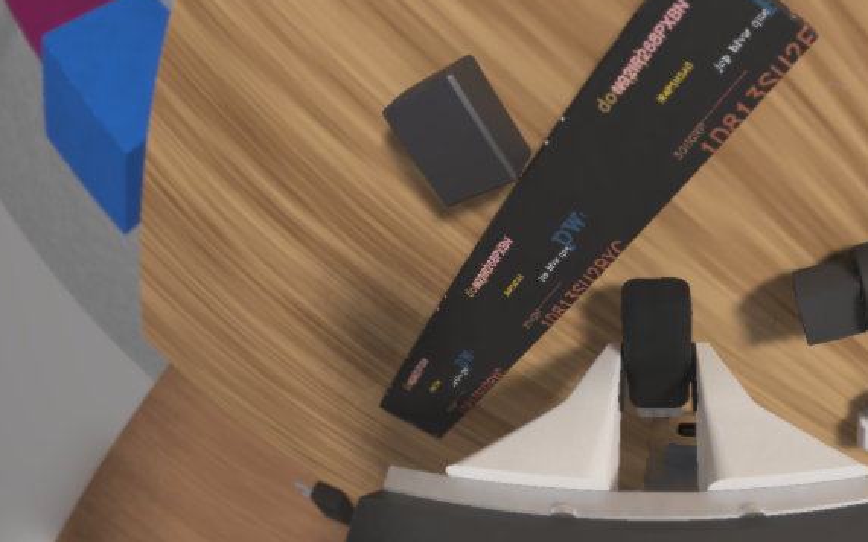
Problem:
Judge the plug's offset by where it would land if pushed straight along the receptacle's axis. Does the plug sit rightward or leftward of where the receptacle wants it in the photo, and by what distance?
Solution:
Leftward, 11.3 mm
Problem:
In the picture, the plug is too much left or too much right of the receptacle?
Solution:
Too much left
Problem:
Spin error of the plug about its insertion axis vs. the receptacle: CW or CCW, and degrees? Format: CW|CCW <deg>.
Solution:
CCW 5.0
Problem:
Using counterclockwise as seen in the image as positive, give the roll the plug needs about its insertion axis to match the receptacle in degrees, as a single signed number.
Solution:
-5.0
